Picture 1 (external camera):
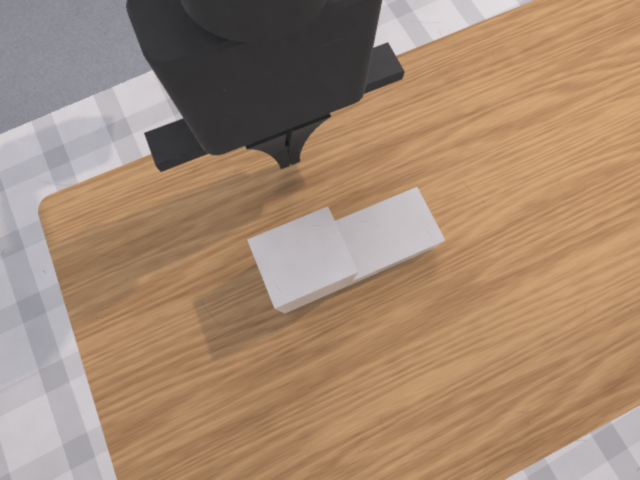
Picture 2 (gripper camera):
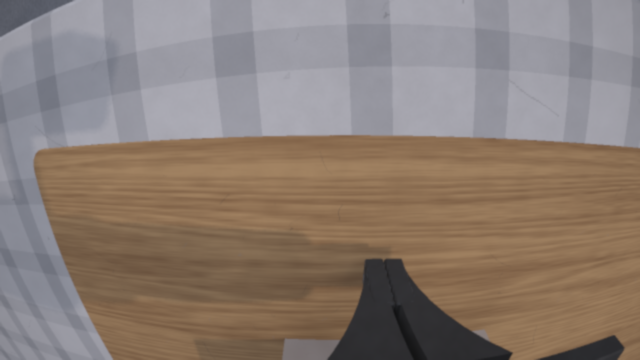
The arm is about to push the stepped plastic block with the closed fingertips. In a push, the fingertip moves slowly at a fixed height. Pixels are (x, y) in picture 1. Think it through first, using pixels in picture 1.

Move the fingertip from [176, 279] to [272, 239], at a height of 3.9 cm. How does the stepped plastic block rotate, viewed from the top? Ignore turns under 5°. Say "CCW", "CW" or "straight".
Center of mass: [332, 254]
Looking along the push, its line passes 1.3 cm left of the center of mass.
Pushing on the left turns it clockwise.
Answer: CW
